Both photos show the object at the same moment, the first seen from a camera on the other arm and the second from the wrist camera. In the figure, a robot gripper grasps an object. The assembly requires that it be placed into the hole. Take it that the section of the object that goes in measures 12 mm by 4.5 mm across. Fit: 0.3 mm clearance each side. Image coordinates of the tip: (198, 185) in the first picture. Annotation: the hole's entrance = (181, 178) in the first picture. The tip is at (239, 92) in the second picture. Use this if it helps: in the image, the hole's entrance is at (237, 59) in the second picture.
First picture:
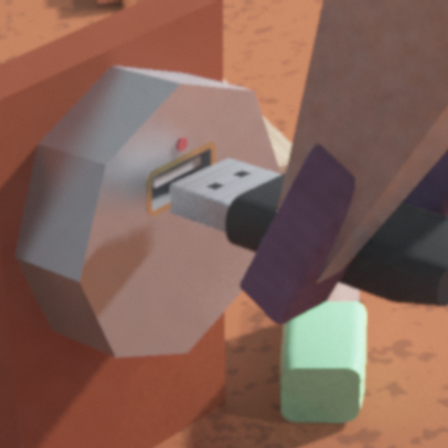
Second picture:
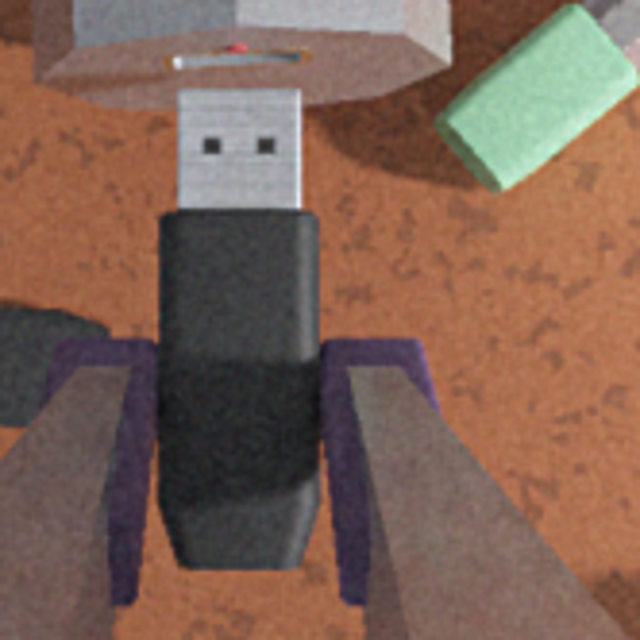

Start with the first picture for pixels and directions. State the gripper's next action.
Tilt the object's back end 2° further from the camera, pivoting on its tip. Then push it straight in.
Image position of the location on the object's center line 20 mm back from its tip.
(307, 221)
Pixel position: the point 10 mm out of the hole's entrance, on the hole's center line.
(235, 195)
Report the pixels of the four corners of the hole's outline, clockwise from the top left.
(151, 177), (211, 147), (211, 179), (152, 210)
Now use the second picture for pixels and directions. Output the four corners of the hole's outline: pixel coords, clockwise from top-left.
(172, 56), (302, 50), (300, 62), (175, 67)
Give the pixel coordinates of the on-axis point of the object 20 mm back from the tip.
(239, 295)
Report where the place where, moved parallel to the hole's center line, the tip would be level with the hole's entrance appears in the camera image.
(237, 59)
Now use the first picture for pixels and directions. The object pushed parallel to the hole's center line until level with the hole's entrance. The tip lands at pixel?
(181, 180)
